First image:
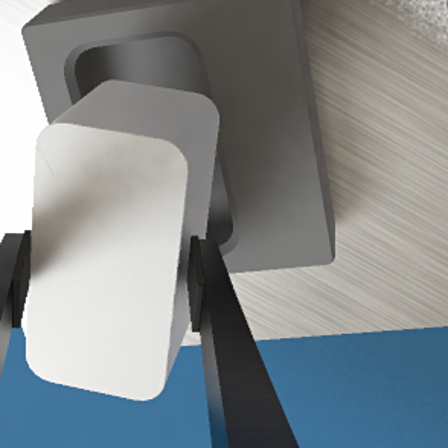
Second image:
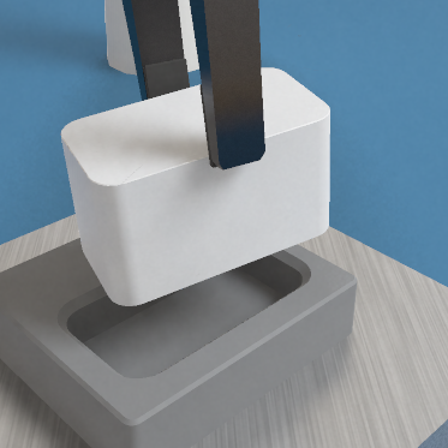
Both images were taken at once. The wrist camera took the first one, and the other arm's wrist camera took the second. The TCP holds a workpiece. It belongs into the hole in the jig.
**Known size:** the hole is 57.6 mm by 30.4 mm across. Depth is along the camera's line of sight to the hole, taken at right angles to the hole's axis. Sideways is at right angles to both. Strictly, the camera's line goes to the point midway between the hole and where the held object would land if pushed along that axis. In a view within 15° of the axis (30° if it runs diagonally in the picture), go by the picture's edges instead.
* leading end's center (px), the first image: [145, 203]
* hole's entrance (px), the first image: [154, 155]
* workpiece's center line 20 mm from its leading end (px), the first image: [120, 240]
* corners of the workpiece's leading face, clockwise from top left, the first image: [92, 76], [222, 96], [195, 322], [77, 298]
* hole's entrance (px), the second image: [190, 292]
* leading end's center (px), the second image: [206, 234]
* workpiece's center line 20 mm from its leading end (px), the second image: [200, 165]
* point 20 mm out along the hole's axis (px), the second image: [189, 223]
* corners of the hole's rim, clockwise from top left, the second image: [55, 313], [231, 226], [313, 272], [134, 380]
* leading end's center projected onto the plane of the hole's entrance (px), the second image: [206, 284]
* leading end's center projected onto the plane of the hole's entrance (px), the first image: [158, 174]
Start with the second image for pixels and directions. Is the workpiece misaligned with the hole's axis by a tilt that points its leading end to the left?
no
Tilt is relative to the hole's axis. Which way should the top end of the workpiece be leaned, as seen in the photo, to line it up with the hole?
Right
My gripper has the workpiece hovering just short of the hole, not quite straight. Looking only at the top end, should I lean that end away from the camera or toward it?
Away from the camera.
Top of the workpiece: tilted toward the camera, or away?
Toward
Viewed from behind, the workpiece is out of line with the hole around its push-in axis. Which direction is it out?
Clockwise
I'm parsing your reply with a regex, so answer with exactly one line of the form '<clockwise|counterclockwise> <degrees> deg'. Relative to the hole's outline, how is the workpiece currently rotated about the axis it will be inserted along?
clockwise 17 deg
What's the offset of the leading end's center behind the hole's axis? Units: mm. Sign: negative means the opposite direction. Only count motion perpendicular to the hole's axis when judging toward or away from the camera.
3.4
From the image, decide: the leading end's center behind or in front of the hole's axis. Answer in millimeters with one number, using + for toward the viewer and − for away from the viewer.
-3.4
